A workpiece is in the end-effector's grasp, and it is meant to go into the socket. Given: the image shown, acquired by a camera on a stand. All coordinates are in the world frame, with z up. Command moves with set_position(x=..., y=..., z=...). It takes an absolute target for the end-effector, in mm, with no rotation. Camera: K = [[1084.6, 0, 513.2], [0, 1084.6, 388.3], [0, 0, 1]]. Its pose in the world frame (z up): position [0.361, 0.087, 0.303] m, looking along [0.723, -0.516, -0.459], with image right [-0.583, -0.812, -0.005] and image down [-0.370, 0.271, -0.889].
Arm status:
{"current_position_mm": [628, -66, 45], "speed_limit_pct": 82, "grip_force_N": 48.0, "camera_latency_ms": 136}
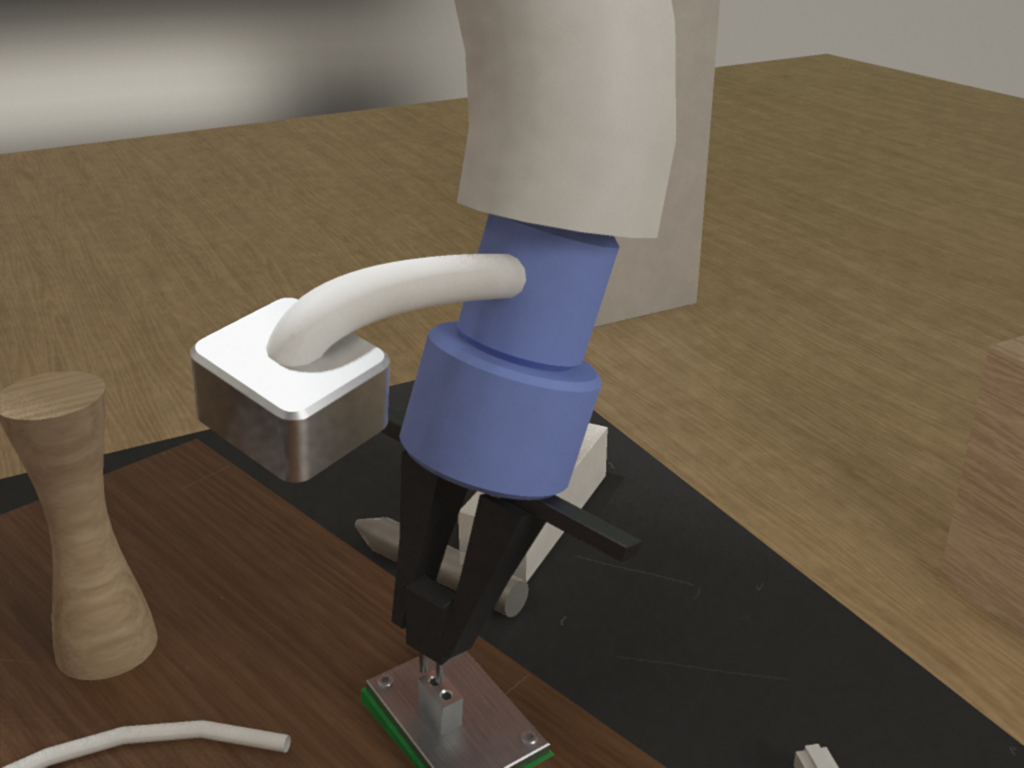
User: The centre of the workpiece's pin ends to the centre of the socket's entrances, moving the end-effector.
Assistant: set_position(x=623, y=-66, z=42)
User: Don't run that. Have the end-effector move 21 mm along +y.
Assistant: set_position(x=628, y=-45, z=45)
